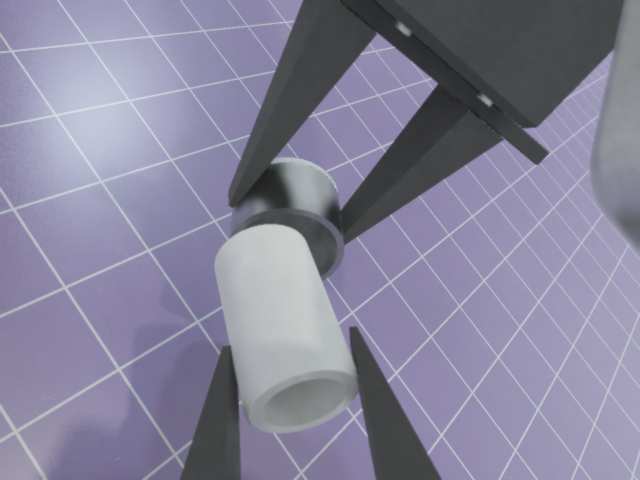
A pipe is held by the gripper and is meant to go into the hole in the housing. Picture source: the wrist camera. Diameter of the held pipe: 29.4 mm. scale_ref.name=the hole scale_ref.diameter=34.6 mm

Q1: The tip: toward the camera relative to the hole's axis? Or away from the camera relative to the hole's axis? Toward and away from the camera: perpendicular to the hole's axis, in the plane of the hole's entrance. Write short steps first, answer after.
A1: Tip at [262, 260], hole at [286, 252]
Gap along the axis ≈ 11.4 mm
Pushed straight in, it lands at [263, 234]
Its miss has a component of 16.9 px toward the camera
Scale that way ≈ 2.16 px/mm
Offset = 16.9 / 2.16 = 7.8 mm
Final answer: toward

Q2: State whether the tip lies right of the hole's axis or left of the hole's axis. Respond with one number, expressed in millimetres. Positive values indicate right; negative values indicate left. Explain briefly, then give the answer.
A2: Tip at [262, 260], hole at [286, 252]
Gap along the axis ≈ 11.4 mm
Pushed straight in, it lands at [263, 234]
Its miss has a component of 23.4 px left
Scale that way ≈ 3.04 px/mm
Offset = 23.4 / 3.04 = 7.7 mm
Final answer: -7.7

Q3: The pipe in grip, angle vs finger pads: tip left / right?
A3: left

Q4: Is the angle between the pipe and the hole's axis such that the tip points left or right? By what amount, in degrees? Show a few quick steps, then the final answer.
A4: Tip at [262, 260]
30 mm back along its center line: [285, 338]
If it were straight, that would be at [258, 341]
The difference has a component of 26.9 px right
At about 3.74 px/mm, that's 26.9 / 3.74 = 7.2 mm
Its tail end leans asin(7.2 / 30) = 14° that way, so its tip points left
Final answer: left, 14°

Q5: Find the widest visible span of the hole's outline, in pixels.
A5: 103 px

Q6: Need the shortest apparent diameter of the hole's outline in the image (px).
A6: 72 px

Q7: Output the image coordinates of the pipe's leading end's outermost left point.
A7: [214, 267]

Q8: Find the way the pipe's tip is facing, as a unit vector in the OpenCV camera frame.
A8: [-0.28, -0.67, 0.68]

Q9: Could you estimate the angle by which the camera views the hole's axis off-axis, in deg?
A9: 45°

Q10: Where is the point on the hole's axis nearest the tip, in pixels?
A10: [286, 277]
